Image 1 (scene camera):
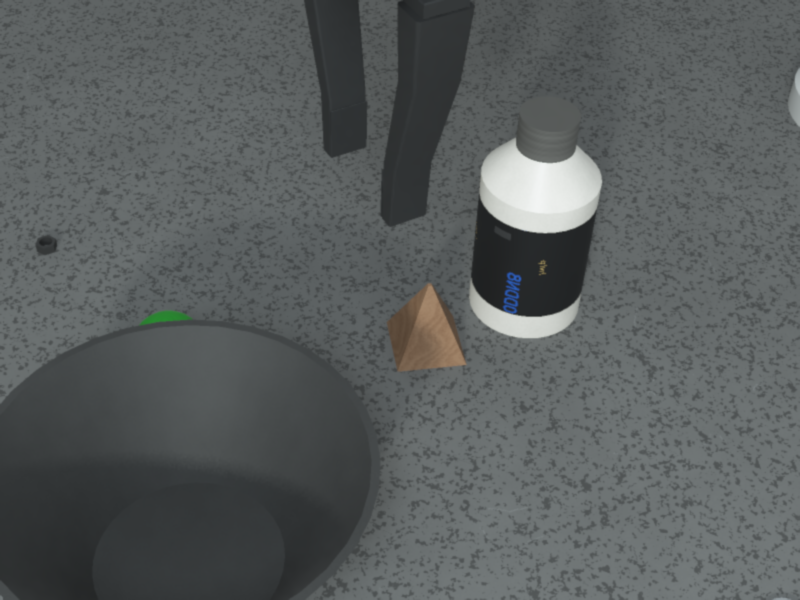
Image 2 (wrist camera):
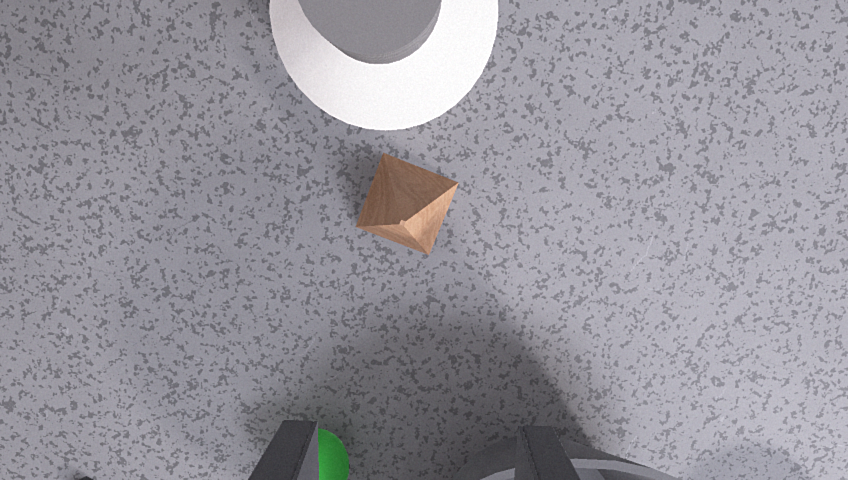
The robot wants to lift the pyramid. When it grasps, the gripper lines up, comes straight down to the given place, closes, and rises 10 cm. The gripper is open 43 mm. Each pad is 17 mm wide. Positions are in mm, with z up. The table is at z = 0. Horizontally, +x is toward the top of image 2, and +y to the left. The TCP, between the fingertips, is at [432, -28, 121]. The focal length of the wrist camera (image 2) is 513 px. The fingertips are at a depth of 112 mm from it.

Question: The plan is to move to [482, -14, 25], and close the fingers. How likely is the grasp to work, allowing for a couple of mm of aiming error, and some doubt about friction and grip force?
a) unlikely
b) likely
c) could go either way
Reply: c

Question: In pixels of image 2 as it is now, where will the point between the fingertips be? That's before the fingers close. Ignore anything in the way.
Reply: [384, 181]

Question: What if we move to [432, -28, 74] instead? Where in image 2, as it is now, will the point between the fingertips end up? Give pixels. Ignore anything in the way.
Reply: [419, 360]
